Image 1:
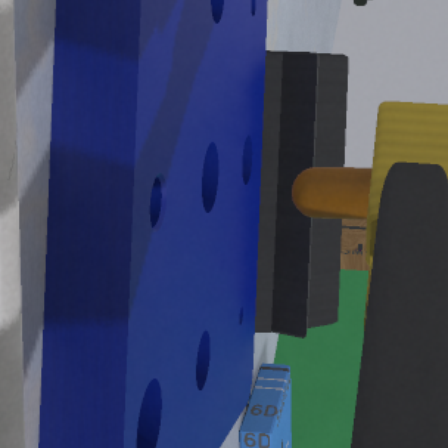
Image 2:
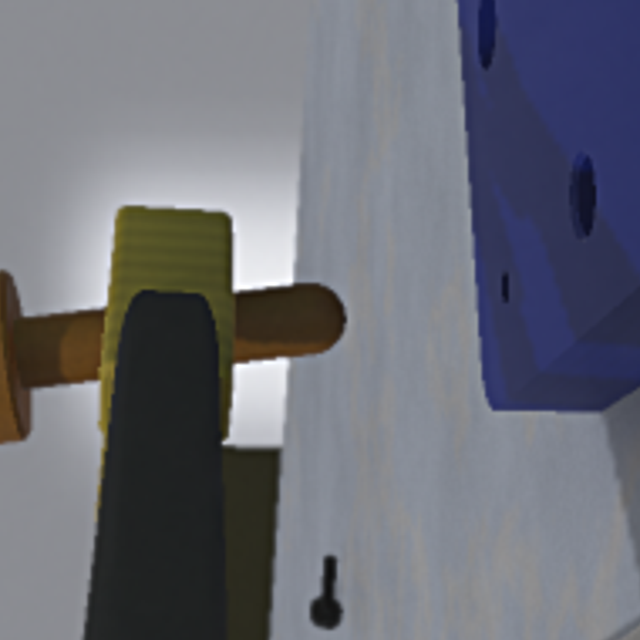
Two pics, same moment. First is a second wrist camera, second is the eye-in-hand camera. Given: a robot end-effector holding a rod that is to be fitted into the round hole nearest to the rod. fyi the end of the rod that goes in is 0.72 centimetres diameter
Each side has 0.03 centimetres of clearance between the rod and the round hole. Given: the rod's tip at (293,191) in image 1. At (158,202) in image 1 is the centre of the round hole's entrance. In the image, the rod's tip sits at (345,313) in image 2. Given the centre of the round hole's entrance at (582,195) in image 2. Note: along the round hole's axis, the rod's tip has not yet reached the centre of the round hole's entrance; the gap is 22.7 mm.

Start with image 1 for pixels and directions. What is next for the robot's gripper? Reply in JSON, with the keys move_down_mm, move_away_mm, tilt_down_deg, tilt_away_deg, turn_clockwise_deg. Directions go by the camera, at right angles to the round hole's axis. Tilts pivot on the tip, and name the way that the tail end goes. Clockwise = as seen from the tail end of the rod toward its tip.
{"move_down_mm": 2.6, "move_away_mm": 11.6, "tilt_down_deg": 2, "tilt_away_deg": 8, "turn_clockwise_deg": 0}
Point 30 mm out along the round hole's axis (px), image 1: (351,213)
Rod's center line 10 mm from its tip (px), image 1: (361,193)
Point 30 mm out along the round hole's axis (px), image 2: (271,191)
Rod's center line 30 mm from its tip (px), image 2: (43,351)
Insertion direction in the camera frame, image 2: [1.00, 0.01, -0.06]
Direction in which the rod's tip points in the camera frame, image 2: [0.99, -0.13, -0.06]
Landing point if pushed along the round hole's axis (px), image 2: (580,318)
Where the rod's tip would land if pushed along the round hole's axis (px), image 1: (137,183)

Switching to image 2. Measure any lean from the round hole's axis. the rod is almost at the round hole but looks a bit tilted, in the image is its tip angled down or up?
its tip is angled up.

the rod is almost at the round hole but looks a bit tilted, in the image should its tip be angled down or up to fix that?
its tip should be angled down.

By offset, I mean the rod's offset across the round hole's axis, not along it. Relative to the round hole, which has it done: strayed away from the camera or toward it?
away

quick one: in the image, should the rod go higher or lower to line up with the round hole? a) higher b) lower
a
